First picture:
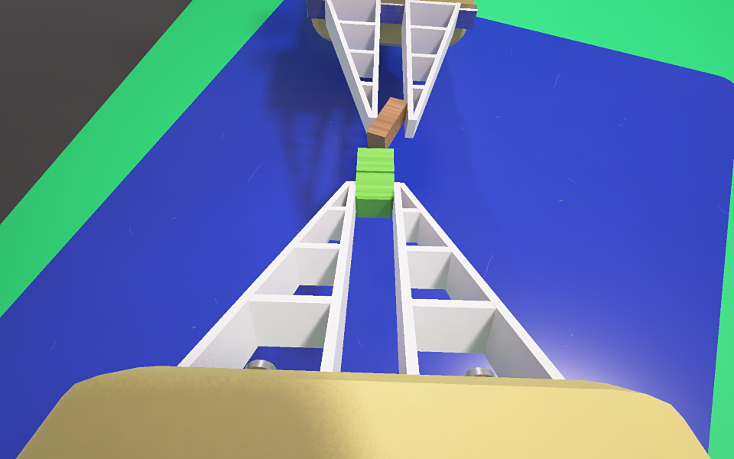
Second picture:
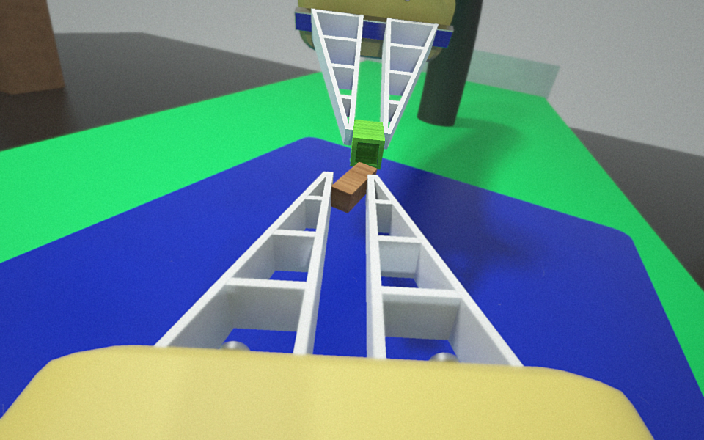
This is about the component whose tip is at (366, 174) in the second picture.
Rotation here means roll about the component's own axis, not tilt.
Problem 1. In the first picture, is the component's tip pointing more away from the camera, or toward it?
Toward

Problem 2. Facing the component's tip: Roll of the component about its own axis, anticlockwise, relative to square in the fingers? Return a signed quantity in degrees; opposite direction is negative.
7

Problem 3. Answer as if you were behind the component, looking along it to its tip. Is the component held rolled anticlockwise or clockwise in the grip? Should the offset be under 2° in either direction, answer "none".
Clockwise

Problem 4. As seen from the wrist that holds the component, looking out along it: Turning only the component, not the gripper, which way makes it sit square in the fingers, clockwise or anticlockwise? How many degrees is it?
Anticlockwise, 7°
